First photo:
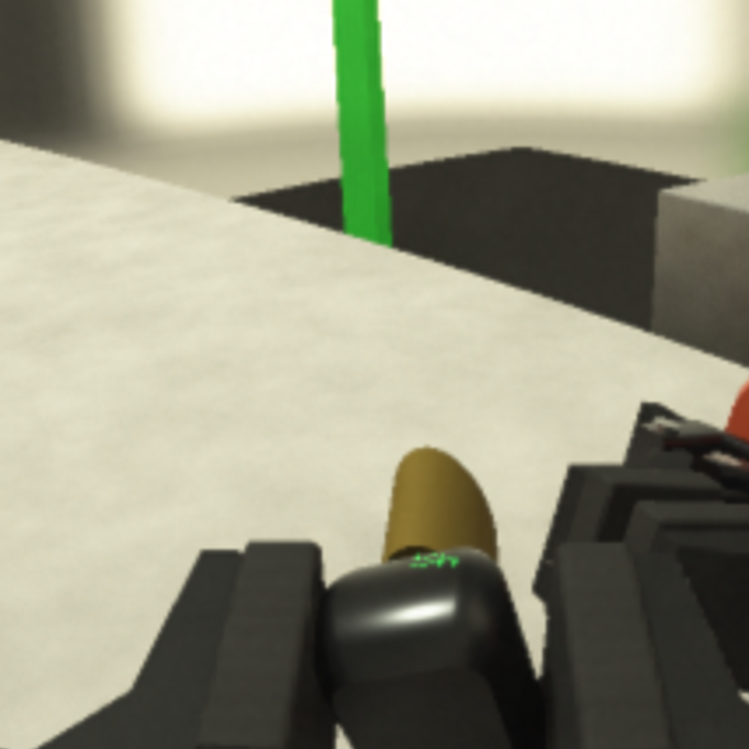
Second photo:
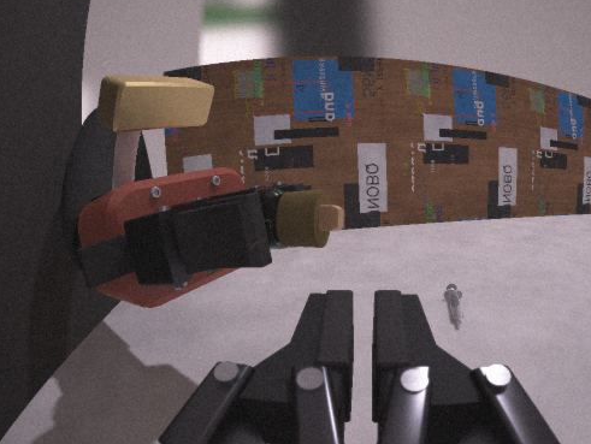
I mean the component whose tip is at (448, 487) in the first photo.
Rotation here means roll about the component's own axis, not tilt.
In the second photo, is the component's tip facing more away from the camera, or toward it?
toward

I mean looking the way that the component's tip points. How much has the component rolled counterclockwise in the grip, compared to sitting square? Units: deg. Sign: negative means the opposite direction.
+17

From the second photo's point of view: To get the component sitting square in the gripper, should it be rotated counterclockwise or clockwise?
counterclockwise

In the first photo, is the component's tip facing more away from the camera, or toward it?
away
